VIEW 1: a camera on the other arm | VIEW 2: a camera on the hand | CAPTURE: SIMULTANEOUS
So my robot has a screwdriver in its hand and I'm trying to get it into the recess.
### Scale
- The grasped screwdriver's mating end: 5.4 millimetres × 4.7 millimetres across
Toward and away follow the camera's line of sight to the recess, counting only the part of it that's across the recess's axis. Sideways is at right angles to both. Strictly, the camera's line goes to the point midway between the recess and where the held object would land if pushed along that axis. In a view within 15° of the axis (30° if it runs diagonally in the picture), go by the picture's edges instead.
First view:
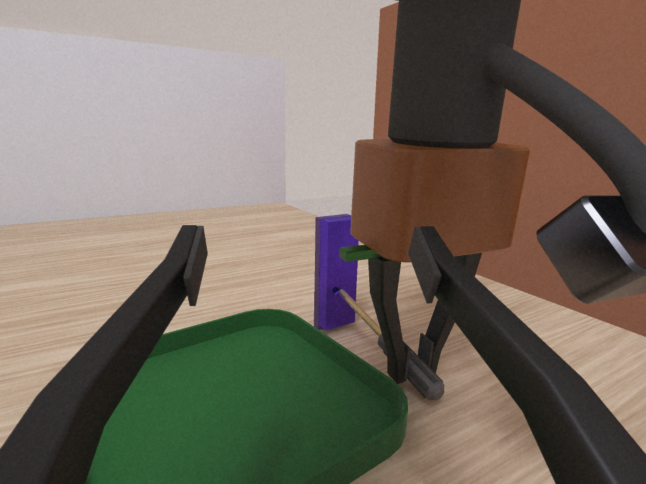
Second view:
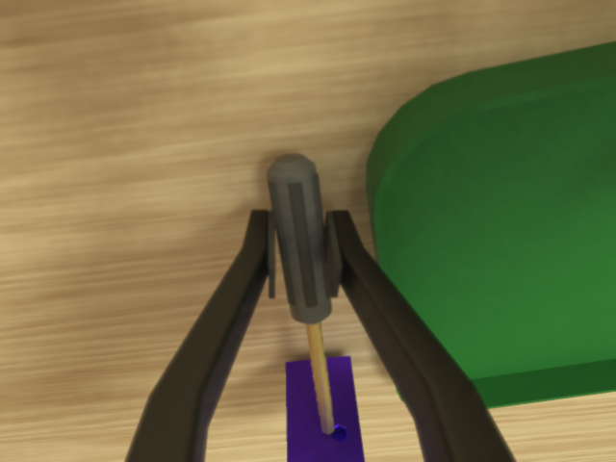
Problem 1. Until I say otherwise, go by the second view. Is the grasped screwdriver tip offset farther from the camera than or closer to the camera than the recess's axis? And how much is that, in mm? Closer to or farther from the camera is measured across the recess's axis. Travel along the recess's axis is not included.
Farther, 1.4 mm
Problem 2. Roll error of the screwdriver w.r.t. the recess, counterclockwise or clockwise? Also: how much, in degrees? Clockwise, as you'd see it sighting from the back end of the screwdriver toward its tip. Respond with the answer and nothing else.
Clockwise, 0.9°
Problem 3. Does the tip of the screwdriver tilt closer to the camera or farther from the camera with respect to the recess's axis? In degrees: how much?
Closer, 14.8°
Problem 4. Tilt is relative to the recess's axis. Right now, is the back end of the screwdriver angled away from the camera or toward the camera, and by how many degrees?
Away from the camera, 14.8 degrees
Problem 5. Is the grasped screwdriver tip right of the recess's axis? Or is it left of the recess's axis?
Left
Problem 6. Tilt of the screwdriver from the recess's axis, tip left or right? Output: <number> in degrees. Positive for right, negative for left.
0.3
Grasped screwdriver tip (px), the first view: (340, 291)
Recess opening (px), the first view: (335, 290)
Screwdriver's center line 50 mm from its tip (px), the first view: (377, 330)
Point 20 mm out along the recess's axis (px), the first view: (349, 299)
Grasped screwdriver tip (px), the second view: (328, 429)
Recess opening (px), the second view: (339, 433)
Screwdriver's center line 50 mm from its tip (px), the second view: (314, 332)
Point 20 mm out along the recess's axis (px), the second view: (336, 409)
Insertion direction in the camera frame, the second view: [0.09, 0.74, 0.67]
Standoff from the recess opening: 1.6 mm
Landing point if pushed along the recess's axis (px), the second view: (328, 430)
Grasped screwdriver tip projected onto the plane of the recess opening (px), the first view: (339, 290)
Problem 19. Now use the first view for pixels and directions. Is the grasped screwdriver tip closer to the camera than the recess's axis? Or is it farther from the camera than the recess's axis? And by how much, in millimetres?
Farther, 4.1 mm
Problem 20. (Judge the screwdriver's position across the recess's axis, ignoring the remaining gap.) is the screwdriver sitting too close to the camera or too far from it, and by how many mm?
too far from the camera, 4.1 mm
